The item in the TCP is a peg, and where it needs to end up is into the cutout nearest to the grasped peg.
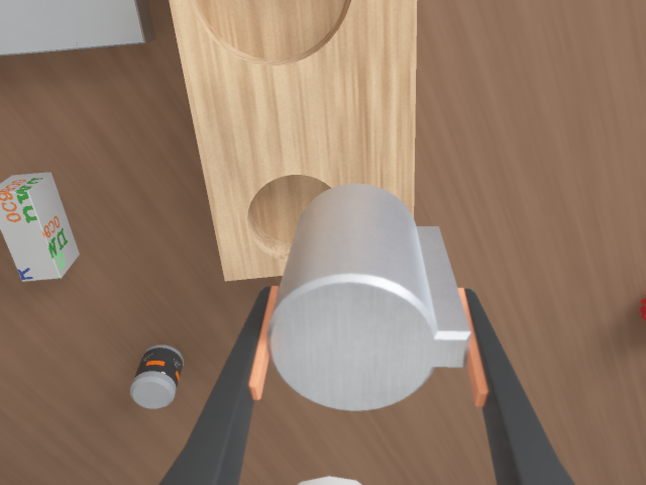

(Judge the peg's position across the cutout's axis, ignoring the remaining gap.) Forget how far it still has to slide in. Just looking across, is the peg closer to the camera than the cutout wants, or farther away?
closer
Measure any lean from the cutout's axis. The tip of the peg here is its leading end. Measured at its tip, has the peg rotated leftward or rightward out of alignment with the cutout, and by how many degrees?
Rightward, 8°
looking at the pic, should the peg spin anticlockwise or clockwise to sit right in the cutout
anticlockwise
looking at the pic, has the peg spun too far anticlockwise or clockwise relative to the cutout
clockwise
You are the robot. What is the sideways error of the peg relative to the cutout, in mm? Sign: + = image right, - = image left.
+21 mm
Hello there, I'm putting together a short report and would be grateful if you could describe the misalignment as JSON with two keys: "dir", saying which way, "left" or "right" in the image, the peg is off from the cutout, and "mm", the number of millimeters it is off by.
{"dir": "right", "mm": 21}
